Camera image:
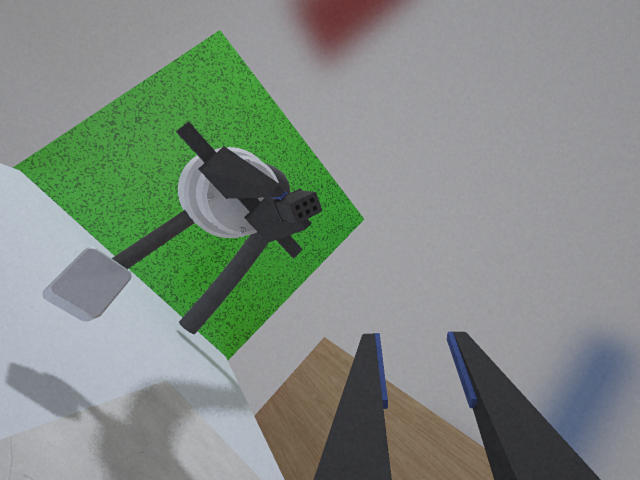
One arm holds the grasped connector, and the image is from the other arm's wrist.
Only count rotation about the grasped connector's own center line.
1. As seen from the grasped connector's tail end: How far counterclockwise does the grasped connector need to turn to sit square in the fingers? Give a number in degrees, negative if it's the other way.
-19
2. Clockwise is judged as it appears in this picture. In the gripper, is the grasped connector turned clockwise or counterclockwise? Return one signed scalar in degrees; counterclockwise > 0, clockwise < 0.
-19
